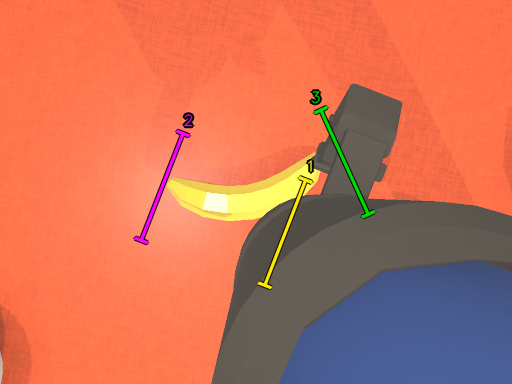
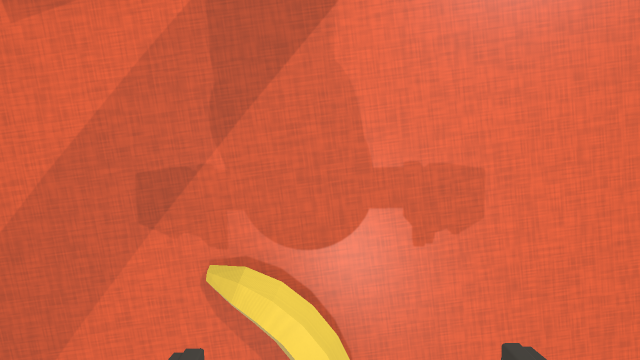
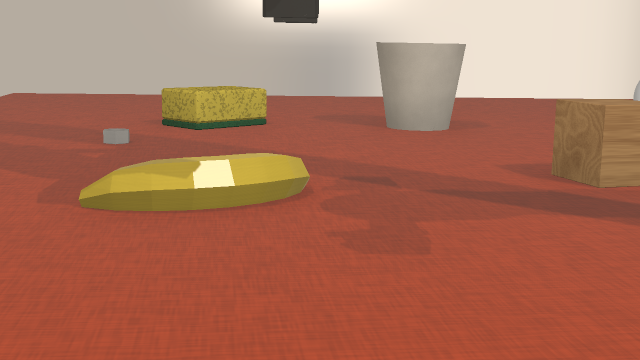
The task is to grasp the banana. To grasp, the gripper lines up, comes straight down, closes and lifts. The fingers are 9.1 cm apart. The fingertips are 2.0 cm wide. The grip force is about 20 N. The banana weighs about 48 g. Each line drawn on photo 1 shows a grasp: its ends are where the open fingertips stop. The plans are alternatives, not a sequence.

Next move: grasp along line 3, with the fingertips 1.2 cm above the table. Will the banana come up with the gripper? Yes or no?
No

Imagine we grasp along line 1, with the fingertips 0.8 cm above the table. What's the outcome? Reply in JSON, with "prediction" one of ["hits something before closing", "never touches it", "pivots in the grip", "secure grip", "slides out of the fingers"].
{"prediction": "hits something before closing"}

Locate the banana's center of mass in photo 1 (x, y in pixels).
[249, 194]
